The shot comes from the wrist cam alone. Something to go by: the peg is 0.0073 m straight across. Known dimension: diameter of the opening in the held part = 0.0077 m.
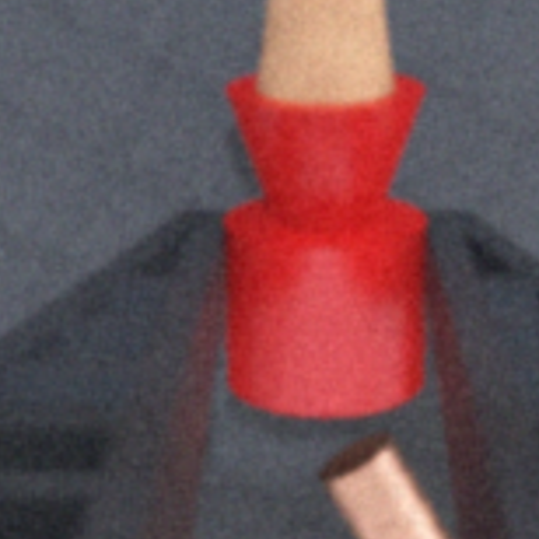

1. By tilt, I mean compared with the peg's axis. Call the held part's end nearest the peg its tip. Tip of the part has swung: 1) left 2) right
1
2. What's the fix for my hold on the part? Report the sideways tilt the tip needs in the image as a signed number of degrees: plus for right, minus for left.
28.3°
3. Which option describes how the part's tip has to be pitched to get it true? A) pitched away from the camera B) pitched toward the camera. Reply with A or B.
B
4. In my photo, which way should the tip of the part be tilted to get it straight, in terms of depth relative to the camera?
Toward the camera
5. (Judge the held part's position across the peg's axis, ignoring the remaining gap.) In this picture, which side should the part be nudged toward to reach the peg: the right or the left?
It should be nudged toward the left.
